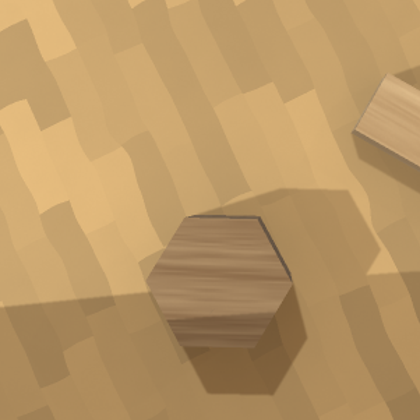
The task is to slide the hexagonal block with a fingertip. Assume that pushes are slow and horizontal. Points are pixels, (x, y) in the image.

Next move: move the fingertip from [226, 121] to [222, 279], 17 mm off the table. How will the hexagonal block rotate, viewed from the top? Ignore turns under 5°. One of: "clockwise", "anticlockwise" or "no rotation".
no rotation
